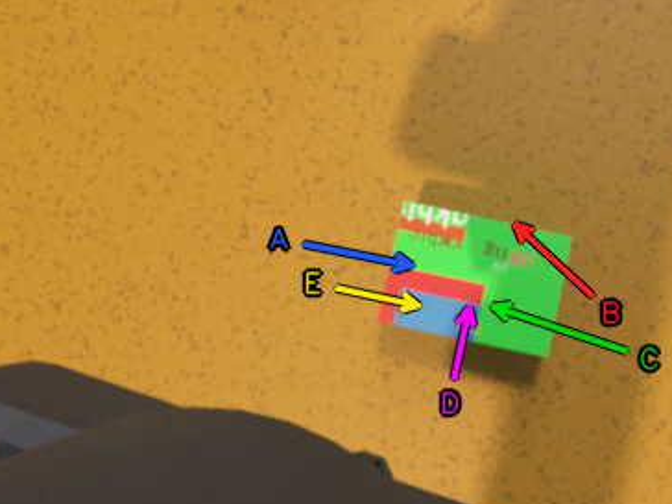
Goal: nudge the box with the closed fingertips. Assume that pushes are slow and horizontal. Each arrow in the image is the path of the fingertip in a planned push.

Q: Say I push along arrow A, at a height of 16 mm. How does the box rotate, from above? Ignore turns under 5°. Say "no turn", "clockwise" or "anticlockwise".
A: no turn
